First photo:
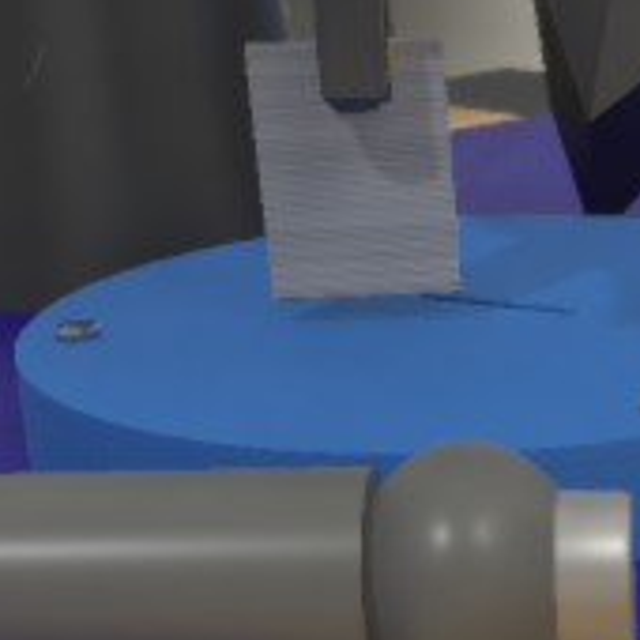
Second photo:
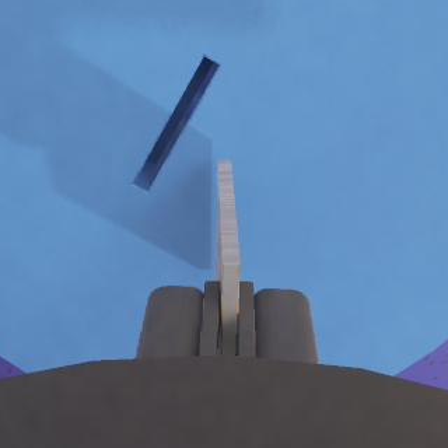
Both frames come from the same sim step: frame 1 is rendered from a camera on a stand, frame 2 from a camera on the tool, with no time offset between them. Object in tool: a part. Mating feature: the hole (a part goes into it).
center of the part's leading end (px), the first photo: (368, 293)
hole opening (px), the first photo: (495, 302)
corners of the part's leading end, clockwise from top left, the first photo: (275, 295), (462, 287), (461, 292), (274, 300)
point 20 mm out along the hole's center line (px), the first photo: (486, 152)
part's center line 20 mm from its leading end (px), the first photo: (353, 139)
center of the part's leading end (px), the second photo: (222, 227)
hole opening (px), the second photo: (174, 127)
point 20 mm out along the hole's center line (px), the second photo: (161, 175)
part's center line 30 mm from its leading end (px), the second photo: (228, 337)
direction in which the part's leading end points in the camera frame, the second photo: [-0.03, -0.44, 0.90]
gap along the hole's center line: 4 mm
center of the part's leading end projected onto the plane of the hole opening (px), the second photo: (223, 217)
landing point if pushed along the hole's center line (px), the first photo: (370, 322)

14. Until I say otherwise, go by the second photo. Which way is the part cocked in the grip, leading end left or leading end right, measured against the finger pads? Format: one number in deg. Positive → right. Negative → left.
-2.6

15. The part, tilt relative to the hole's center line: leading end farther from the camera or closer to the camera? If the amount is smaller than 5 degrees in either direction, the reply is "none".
none

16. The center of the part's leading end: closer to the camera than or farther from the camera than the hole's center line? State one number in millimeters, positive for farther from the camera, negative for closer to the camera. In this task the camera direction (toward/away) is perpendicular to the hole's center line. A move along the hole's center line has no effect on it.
+15

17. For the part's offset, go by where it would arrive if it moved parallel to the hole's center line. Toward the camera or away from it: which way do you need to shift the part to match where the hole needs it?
Toward

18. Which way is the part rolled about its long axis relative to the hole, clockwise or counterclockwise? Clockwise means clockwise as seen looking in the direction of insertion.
counterclockwise

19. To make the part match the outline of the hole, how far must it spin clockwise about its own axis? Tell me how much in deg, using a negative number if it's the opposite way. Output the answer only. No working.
+28.3

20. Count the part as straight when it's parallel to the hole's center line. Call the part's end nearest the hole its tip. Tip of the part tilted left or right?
Left

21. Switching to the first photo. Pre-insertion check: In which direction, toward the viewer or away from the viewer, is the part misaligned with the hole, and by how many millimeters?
Toward the viewer, 7 mm

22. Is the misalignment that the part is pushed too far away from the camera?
No
